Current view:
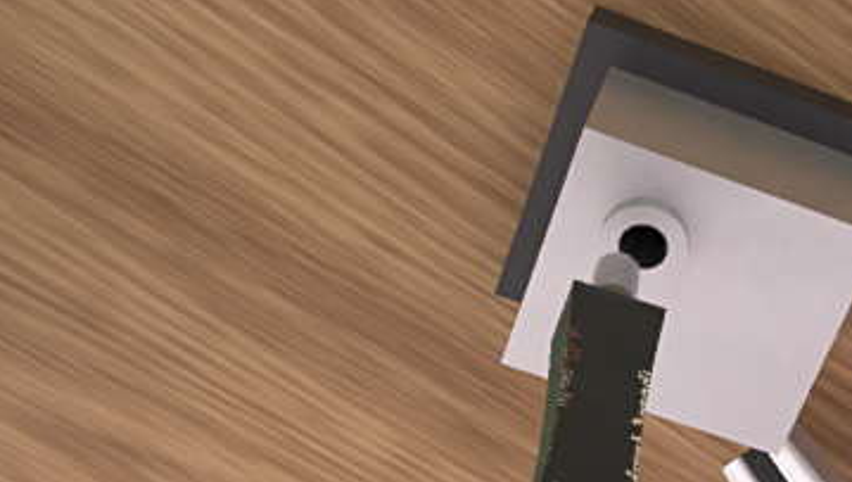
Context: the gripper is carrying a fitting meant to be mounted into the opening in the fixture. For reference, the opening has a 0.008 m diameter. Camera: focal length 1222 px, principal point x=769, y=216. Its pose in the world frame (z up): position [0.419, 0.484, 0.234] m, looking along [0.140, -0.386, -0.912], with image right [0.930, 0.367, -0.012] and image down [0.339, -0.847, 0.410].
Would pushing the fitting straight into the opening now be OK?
Not yet. Swing the fitting's tail end 3 degrees left, pivoting on its leading end. Shift the fitting 3.1 mm right. Then guide it straight in.
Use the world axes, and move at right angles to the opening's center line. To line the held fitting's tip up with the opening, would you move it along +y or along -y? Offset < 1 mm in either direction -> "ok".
ok
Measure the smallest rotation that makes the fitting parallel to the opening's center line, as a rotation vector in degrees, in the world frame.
[0, -3, 0]
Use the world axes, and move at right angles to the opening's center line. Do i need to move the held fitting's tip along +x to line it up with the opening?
yes
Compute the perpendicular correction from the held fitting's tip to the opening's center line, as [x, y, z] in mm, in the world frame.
[3.1, 0.2, 0.0]
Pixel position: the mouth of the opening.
x=643, y=247
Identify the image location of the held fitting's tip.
x=617, y=271
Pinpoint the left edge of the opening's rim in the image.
x=620, y=241
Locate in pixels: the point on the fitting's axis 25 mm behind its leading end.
x=604, y=353
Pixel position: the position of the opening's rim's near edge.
x=648, y=226
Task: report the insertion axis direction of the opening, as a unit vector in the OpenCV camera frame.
[0.01, -0.41, 0.91]
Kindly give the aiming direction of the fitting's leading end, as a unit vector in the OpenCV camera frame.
[-0.04, -0.42, 0.91]
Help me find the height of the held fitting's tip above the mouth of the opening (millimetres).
11.1
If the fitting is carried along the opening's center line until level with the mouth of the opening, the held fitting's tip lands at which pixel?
x=625, y=241
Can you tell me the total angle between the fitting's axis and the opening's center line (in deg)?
3
